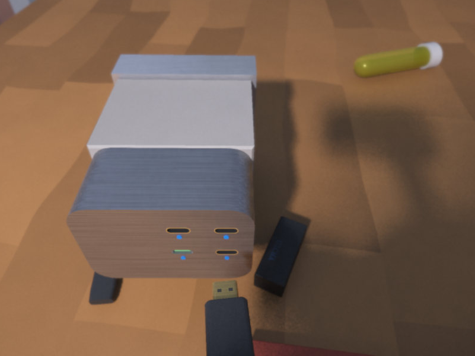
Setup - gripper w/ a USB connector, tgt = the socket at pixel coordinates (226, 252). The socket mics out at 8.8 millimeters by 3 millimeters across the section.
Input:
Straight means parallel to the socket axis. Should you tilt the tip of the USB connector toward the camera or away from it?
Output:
toward

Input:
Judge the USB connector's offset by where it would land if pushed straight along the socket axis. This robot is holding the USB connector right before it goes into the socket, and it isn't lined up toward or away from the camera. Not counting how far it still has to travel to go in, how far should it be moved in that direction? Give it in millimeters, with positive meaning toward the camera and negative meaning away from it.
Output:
-21 mm

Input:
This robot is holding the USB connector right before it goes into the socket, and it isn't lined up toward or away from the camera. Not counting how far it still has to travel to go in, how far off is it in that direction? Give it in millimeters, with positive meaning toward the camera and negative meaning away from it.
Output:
+21 mm

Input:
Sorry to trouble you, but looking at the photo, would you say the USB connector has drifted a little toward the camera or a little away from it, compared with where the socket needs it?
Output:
toward

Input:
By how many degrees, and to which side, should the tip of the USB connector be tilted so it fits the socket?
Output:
6° to the right
